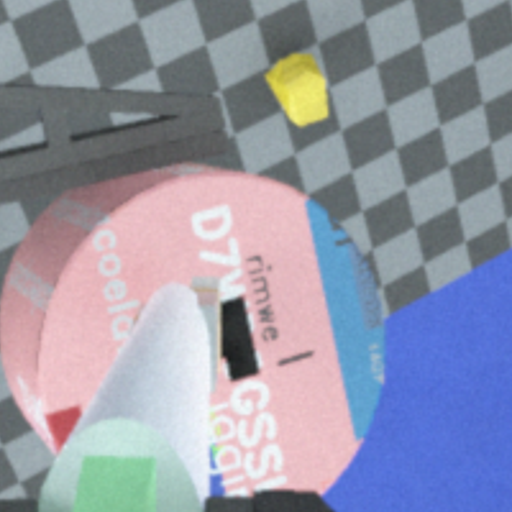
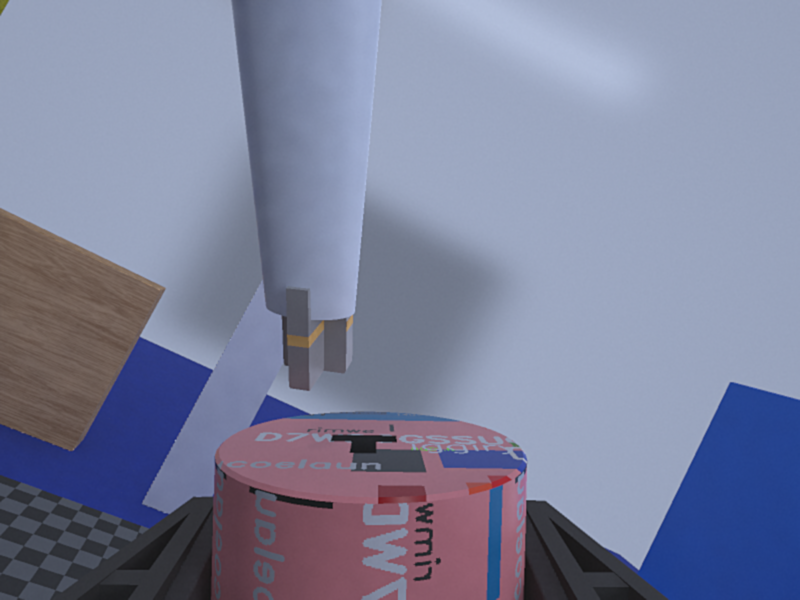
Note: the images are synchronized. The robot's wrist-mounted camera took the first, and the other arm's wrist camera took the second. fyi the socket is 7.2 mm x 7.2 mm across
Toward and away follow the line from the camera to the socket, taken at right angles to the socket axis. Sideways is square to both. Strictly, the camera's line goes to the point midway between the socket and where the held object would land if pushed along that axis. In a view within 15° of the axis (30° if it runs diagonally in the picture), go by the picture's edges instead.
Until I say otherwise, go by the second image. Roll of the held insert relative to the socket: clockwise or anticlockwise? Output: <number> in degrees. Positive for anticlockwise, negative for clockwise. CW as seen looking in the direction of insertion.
-12.3
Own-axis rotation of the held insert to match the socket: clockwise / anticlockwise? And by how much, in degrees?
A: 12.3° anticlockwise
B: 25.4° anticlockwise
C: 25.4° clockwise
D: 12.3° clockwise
A
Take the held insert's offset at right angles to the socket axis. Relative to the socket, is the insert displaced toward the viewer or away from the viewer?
Toward the viewer
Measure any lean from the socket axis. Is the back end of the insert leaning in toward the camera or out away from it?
toward
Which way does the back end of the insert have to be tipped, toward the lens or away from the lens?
Away from the lens
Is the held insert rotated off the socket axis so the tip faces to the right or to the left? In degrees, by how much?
right, 1.0°
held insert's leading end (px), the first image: (180, 315)
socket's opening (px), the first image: (214, 345)
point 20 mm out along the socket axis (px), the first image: (298, 393)
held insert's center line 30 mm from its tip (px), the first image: (149, 440)
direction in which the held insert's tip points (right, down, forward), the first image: [0.04, -0.02, 1.00]
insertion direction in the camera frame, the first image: [-0.30, 0.06, 0.95]
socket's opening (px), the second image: (363, 443)
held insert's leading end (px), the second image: (311, 374)
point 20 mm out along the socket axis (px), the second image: (368, 255)
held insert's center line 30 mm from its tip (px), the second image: (306, 34)
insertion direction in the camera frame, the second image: [-0.03, 1.00, 0.01]
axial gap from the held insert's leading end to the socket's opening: 0.79 cm
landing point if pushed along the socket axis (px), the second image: (308, 455)
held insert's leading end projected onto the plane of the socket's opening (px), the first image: (154, 300)
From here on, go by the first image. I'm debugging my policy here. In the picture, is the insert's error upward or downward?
Upward
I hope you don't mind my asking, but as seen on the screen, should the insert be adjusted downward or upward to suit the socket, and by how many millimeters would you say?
Downward, 0.8 mm
